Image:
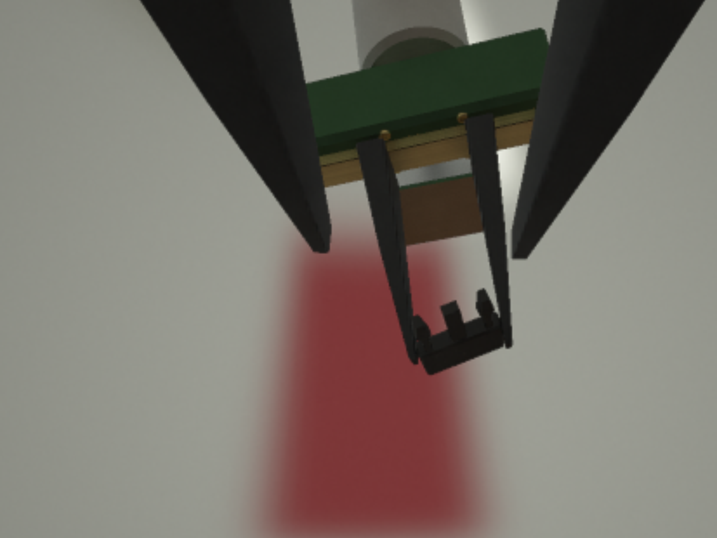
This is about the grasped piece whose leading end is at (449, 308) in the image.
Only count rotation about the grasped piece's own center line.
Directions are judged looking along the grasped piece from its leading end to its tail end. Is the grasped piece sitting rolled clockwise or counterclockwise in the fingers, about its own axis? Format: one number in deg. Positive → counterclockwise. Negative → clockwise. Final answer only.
+12.3
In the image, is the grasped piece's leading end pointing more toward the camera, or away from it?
toward
